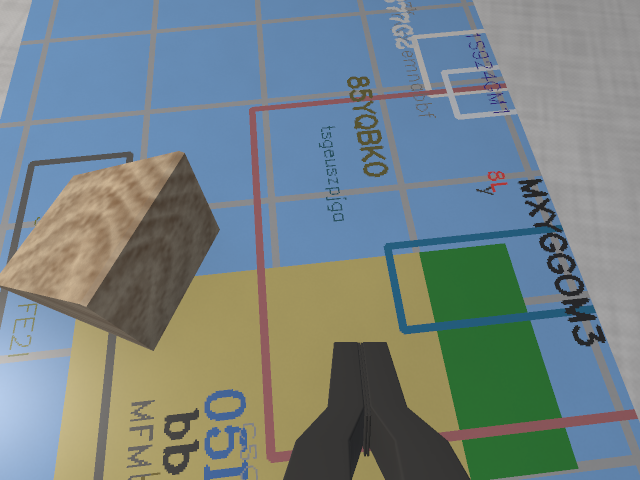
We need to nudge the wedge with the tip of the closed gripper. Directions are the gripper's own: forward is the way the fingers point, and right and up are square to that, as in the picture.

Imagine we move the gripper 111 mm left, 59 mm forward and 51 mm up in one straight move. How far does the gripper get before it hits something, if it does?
About 61 mm

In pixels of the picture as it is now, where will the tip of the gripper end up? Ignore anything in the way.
(67, 155)

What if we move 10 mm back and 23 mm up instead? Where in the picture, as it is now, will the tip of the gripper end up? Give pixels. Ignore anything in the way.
(364, 315)

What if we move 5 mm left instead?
(343, 360)

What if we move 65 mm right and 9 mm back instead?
(584, 380)

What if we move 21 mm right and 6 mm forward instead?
(424, 349)

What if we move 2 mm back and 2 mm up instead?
(360, 359)
